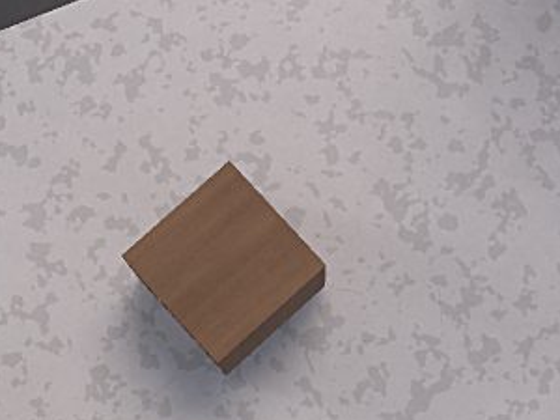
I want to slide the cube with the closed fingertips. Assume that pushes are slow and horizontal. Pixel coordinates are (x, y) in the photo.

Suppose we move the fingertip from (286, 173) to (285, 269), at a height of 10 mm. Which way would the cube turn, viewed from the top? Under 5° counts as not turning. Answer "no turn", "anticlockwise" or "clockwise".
clockwise
